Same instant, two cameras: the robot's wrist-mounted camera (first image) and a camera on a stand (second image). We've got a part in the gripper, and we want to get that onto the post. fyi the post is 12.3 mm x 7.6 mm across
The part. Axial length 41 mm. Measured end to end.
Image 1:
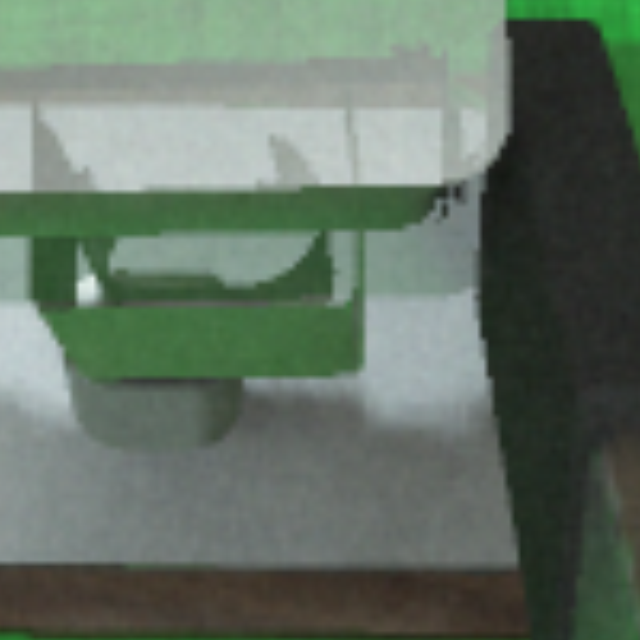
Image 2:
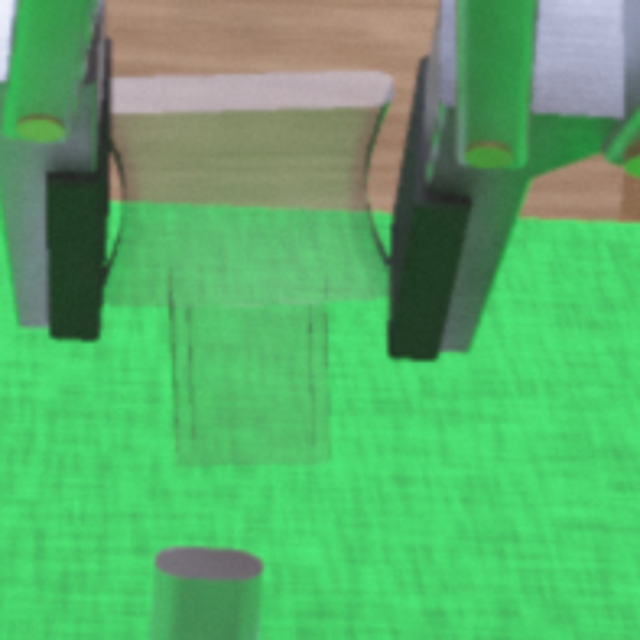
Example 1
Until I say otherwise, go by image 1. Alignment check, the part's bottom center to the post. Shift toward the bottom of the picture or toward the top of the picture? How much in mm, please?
0.1 mm down
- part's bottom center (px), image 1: x=220, y=277
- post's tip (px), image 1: x=154, y=329
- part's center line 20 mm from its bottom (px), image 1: x=189, y=188
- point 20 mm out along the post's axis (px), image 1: x=152, y=262
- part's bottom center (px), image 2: x=253, y=442
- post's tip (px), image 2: x=209, y=563
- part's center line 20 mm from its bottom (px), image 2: x=247, y=274
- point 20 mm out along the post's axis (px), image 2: x=220, y=402
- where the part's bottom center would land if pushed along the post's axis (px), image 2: x=244, y=564
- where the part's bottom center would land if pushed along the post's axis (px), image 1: x=216, y=327

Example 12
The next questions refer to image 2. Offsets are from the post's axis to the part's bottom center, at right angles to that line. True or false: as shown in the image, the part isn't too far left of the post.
True

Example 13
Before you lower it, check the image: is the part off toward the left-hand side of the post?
No
